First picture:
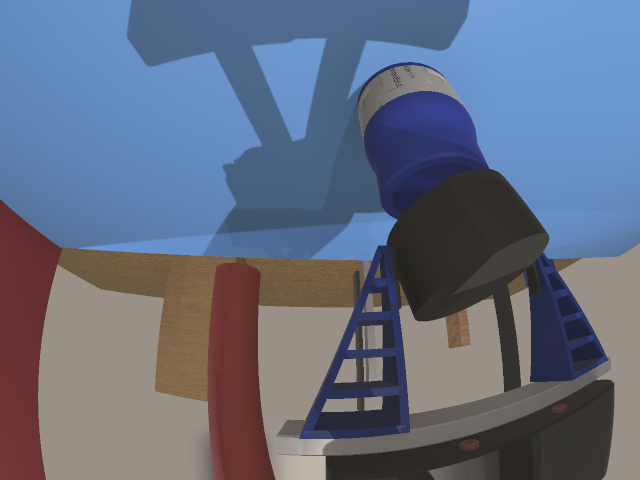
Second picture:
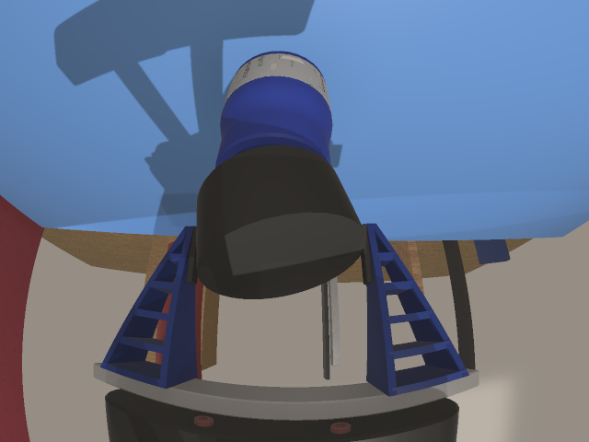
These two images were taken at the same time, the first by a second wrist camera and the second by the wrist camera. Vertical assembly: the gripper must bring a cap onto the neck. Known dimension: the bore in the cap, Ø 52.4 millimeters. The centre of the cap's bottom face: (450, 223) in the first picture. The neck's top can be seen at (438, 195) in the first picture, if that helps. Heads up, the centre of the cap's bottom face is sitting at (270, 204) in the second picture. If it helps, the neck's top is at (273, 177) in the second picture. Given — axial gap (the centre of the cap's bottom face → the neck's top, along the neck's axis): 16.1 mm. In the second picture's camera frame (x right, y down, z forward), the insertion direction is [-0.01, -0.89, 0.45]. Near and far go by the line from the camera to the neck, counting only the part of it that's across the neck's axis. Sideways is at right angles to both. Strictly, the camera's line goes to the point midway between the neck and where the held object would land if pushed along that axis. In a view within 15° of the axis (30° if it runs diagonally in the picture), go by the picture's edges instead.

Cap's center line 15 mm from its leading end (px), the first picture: (469, 255)
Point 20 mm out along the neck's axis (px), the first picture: (449, 237)
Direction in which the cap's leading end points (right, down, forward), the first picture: [-0.23, -0.78, 0.58]
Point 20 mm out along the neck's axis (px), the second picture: (271, 218)
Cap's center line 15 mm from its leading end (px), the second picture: (277, 236)
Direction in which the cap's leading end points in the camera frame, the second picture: [-0.23, -0.78, 0.58]
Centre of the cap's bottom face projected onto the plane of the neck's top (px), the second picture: (271, 171)
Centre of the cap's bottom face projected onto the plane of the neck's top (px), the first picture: (441, 190)
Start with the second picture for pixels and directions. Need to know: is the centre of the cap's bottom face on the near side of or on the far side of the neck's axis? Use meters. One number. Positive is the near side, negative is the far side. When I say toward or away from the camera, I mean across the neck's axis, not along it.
0.0041
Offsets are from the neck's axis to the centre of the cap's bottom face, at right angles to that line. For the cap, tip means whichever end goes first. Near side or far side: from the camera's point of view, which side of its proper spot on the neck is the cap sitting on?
Near side
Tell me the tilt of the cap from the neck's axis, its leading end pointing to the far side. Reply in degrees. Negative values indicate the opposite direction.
11
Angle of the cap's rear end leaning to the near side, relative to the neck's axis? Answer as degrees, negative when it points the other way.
11
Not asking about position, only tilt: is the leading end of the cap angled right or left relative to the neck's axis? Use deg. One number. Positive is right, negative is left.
-12
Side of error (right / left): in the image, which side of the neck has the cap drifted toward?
Left
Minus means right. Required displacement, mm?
-0.7 mm
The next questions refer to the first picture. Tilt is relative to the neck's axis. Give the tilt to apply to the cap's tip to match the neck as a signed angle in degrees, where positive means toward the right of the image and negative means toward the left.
+16°
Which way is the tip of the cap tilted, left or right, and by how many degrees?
Left, 16 degrees
